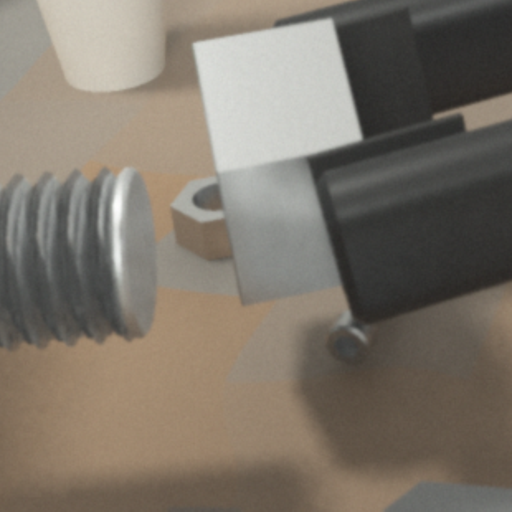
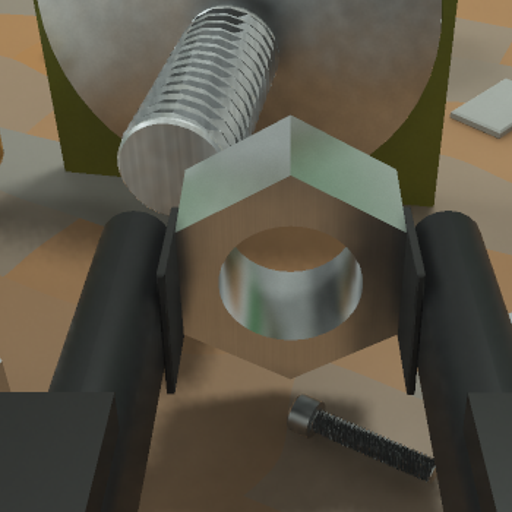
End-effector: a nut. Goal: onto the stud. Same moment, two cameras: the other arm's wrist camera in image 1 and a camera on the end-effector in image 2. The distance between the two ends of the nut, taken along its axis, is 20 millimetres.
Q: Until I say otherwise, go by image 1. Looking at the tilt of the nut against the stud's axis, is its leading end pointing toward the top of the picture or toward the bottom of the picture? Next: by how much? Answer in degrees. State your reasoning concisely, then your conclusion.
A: Leading end at (216, 176)
10 mm back along its center line: (283, 163)
If it were straight, that would be at (284, 171)
The difference has a component of 8.0 px toward the top of the picture
At about 6.63 px/mm, that's 8.0 / 6.63 = 1.2 mm
Its back end leans asin(1.2 / 10) = 7° that way, so its leading end points toward the bottom of the picture
=> Down, 7°

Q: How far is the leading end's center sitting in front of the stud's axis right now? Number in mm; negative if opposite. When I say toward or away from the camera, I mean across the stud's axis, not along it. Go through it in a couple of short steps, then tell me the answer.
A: Image 1: leading end at (216, 176), stud at (141, 252)
Image 2: leading end at (290, 219), stud at (172, 172)
Let g be the gap along the axis, d the offset away from image 1's camera, and s the offset downward in image 1
s ≈ -9.8 mm
In image 1 it looks 11.5 mm out along the axis: 0.98 g + 0.18 d = 11.5
In image 2 it looks 23.8 mm across the axis (right is positive): 1.0 d - 0.07 s = 23.8
Solving: g = 7.5 mm, d = 23.1 mm
=> -23.1

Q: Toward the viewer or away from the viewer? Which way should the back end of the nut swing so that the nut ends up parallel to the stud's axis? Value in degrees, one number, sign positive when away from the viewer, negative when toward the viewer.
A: -8
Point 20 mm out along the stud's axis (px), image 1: (291, 239)
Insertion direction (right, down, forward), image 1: [-0.99, 0.07, -0.08]
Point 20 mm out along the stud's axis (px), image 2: (143, 232)
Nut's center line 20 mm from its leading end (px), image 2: (290, 284)
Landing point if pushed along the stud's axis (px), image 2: (297, 197)
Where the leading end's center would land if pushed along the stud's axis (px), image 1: (166, 180)

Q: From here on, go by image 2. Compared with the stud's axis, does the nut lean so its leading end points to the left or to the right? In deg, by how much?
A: Left, 9°

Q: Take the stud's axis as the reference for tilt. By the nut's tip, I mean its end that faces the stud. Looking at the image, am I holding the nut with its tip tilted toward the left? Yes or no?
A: Yes

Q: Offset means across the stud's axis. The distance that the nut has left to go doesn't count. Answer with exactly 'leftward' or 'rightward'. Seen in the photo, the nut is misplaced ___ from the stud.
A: rightward

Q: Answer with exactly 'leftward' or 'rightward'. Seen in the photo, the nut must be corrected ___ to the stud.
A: leftward

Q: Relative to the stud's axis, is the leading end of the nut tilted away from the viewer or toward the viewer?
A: Away

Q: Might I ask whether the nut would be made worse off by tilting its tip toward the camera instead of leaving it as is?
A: No
